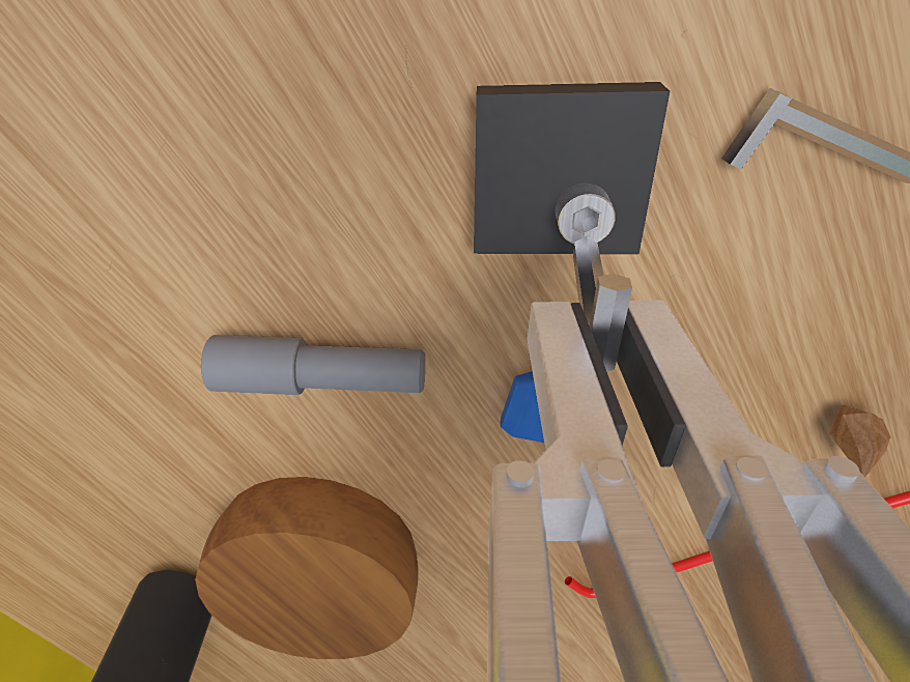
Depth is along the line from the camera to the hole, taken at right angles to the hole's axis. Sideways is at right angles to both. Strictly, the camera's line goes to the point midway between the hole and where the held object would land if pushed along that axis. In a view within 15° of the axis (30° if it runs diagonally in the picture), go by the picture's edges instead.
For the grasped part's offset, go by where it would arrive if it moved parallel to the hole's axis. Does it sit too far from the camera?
Yes.
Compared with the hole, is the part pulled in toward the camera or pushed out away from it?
Pushed out
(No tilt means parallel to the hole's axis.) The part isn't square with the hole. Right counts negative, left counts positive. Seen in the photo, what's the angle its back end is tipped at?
4°
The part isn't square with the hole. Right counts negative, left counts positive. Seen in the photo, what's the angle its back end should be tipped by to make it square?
-4°
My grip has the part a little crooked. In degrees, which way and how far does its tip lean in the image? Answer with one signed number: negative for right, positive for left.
-4°
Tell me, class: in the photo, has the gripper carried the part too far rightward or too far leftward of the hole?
It has carried it too far leftward.
